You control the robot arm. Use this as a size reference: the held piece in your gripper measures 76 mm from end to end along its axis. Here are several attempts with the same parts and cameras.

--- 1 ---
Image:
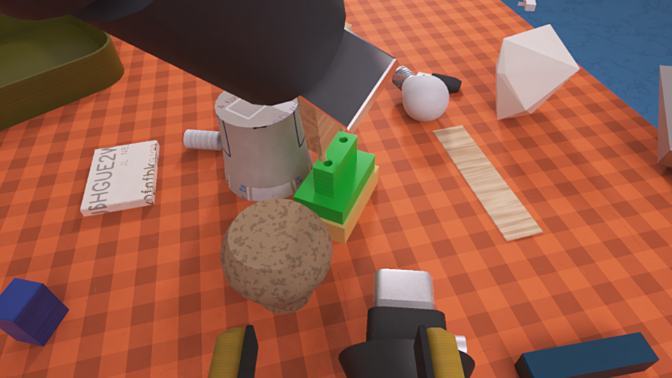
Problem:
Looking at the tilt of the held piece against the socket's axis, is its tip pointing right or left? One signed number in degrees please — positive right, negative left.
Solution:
2
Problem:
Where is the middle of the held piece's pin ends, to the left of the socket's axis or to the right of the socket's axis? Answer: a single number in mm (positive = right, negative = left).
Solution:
-1.8
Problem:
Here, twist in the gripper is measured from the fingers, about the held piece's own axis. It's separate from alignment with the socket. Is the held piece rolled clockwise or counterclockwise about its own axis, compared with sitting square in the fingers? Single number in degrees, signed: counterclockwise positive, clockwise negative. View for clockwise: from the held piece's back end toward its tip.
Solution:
11

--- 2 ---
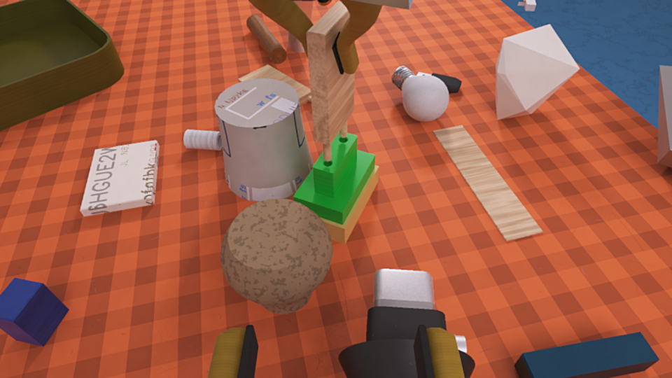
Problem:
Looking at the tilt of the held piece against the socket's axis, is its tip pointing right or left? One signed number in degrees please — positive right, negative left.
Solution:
0
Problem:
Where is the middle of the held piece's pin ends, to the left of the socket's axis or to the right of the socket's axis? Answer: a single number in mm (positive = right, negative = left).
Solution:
0.0
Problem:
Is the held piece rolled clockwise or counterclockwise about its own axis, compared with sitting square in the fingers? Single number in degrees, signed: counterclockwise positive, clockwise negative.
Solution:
0

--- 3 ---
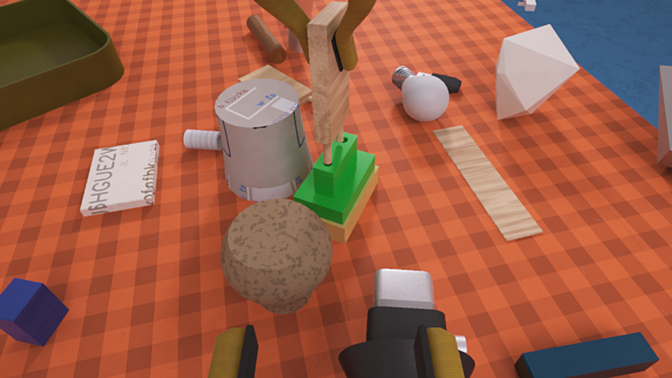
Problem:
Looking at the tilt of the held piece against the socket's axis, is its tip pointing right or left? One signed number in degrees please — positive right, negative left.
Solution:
0
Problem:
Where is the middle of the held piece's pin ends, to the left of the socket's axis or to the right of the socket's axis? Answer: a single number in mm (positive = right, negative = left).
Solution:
-1.0
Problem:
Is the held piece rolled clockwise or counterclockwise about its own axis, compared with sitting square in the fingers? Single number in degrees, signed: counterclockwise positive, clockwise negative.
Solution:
7

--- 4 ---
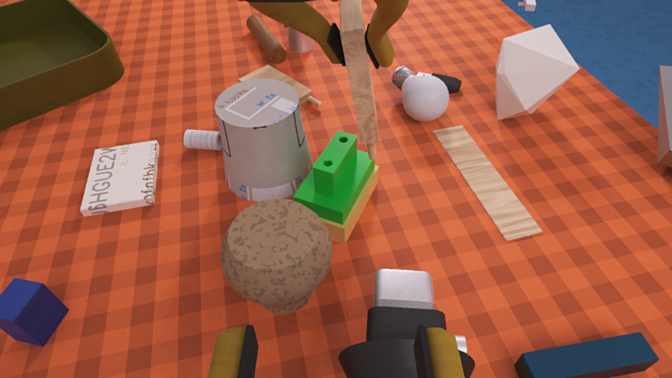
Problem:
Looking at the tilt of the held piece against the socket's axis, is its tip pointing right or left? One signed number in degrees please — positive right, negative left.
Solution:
9
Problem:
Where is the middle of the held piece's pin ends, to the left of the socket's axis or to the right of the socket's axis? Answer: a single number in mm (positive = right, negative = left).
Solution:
20.0
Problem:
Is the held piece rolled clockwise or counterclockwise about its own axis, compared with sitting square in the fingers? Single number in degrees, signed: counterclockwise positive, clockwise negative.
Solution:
24

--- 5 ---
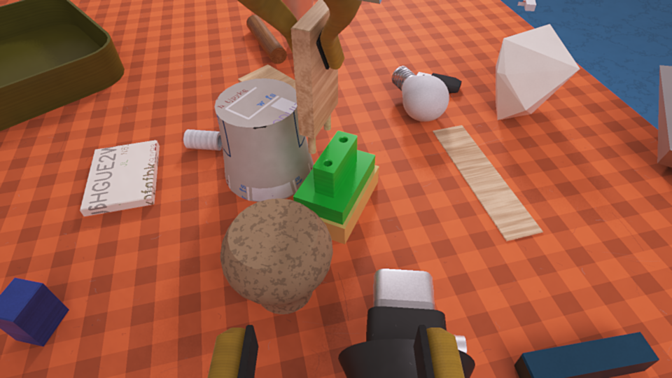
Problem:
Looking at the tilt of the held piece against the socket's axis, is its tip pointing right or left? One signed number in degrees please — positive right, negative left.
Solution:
-1
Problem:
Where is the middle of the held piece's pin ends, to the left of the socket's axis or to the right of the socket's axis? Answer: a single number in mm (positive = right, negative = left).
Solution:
-8.8
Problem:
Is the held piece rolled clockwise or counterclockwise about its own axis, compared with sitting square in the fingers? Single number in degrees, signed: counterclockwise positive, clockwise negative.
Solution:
4
